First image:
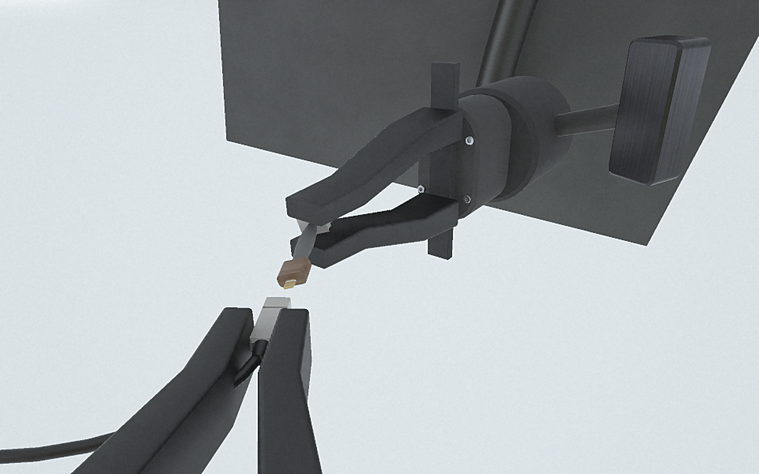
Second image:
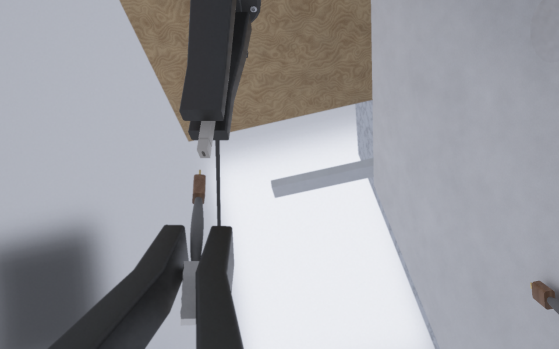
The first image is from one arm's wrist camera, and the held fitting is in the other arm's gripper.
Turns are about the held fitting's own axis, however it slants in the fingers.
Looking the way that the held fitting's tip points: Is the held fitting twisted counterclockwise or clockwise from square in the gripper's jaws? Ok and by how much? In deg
Clockwise, 14°
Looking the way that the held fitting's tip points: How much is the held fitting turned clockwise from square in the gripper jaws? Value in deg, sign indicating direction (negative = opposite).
14
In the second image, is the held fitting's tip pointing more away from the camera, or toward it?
Away
